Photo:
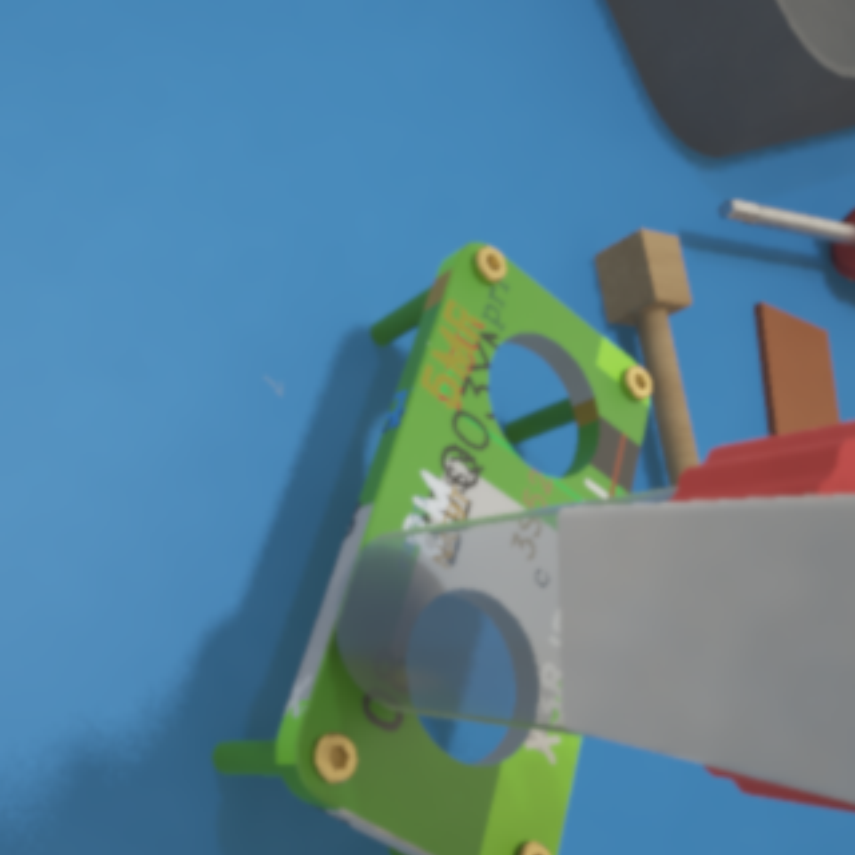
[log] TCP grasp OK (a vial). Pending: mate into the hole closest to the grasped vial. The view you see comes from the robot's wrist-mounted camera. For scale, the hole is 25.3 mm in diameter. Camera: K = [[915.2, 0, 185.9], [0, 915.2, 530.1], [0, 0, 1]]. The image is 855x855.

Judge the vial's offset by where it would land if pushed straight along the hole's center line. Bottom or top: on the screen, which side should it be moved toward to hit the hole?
bottom
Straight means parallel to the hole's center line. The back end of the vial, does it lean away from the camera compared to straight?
No
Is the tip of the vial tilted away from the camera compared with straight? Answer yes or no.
yes
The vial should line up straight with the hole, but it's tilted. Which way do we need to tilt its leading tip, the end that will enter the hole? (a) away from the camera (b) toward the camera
b
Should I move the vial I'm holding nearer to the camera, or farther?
I should move it farther.
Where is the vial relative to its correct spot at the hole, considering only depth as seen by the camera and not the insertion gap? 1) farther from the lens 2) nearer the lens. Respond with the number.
2
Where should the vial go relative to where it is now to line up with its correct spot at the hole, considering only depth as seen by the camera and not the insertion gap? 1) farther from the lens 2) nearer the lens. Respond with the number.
1
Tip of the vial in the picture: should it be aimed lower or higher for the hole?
lower
